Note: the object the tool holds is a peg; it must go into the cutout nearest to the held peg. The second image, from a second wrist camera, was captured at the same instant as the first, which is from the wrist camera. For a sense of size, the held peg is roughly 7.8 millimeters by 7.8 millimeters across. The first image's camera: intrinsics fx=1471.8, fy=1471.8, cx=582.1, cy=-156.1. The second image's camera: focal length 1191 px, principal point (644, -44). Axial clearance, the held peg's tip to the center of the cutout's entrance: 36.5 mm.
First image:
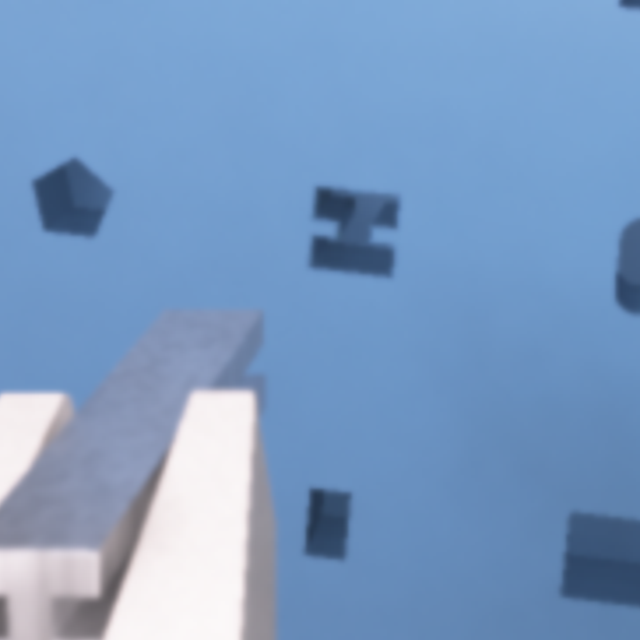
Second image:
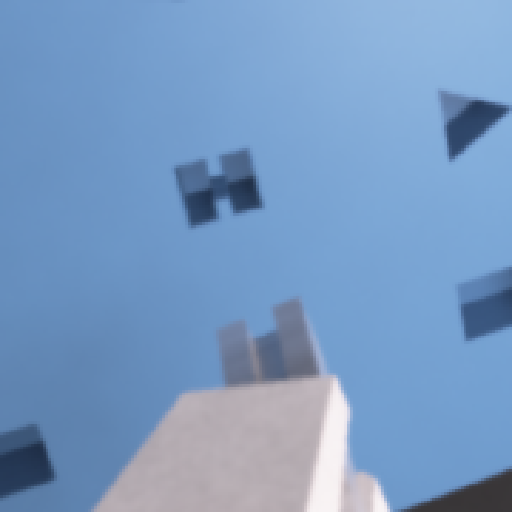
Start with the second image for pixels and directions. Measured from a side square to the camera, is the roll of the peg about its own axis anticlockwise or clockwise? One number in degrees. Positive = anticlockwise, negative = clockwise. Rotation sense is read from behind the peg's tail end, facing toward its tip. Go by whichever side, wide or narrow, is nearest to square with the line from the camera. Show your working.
Across its tip, its midline runs from (229, 360) to (311, 325)
Square to the camera, that would run from (228, 355) to (312, 330)
So it's rolled about 8° anticlockwise
Final answer: 8
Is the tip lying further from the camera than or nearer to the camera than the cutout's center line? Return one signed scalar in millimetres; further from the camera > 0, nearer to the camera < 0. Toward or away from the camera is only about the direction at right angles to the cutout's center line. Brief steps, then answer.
The second image: tip at (270, 342), cutout at (219, 188)
The first image: tip at (215, 357), cutout at (354, 232)
Let g be the gap along the axis, d the offset away from the second image's camera, and s the offset to the right in the second image
s ≈ 2.1 mm
In the second image it looks 15.3 mm out along the axis: 0.51 g + 0.86 d - 0.01 s = 15.3
In the first image it looks 13.4 mm out along the axis: 0.38 g - 0.37 d - 0.85 s = 13.4
Solving: g = 36.3 mm, d = -3.7 mm
Final answer: -3.7
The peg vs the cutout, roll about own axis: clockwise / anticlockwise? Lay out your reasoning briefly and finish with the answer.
Across its tip, its midline runs from (229, 360) to (311, 325)
Matched to the cutout, that would run from (228, 356) to (312, 329)
So it's rolled about 6° anticlockwise
Final answer: Anticlockwise
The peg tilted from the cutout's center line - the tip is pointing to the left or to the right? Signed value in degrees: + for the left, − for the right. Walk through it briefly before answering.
Tip at (270, 342)
10 mm back along its center line: (285, 412)
If it were straight, that would be at (285, 412)
The difference has a component of 0.0 px to the right
At about 12.15 px/mm, that's 0.0 / 12.15 = 0.0 mm
Its tail end leans asin(0.0 / 10) = 0° that way
Final answer: 0
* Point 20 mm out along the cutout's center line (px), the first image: (308, 308)
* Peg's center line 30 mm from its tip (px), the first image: (61, 575)
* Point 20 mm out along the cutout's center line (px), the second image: (236, 281)
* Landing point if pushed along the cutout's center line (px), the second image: (231, 159)
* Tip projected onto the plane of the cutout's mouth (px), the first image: (322, 208)
